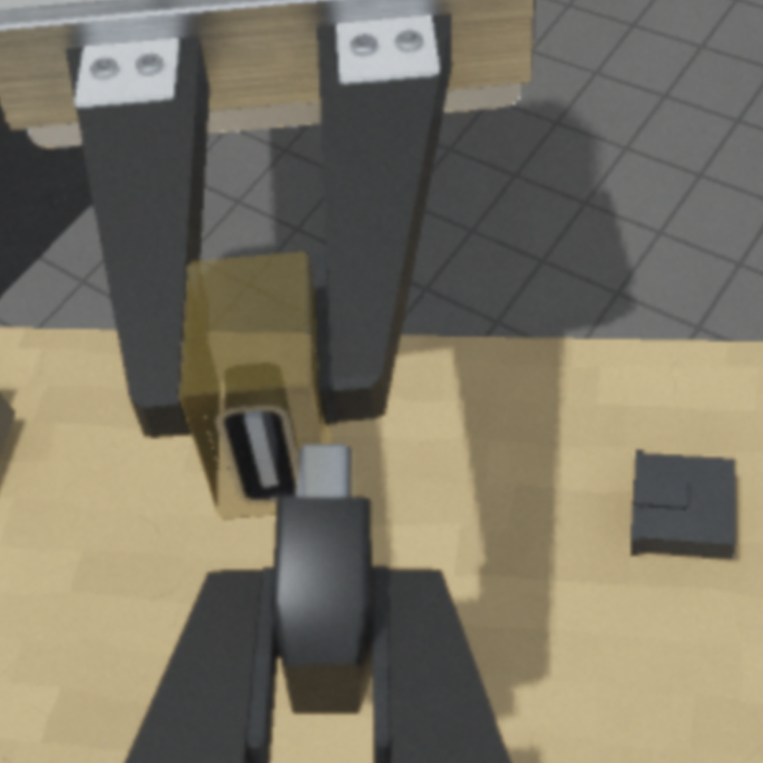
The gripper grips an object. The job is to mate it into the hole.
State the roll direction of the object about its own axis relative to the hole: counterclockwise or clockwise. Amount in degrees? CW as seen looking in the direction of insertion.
clockwise, 4°
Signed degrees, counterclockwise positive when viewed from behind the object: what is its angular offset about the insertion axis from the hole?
-4
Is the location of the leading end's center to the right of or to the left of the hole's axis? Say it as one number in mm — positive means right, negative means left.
8.9
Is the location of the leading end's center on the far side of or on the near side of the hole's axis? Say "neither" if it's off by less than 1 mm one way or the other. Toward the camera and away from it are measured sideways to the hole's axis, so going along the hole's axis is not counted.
near side
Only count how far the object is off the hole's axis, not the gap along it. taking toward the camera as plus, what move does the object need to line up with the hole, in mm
-1.5 mm
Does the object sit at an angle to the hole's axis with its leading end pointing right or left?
right
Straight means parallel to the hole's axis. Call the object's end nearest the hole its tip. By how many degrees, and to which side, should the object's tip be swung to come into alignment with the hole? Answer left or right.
3 degrees, left
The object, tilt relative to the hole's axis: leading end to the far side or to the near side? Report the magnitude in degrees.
near side, 4°
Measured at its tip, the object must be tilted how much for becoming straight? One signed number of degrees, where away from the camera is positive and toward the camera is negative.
+4°
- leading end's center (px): (328, 483)
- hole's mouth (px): (261, 457)
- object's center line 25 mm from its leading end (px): (324, 663)
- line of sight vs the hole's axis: 56°
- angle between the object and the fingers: 17°
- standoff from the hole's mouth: 5.5 mm
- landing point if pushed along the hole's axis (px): (326, 449)
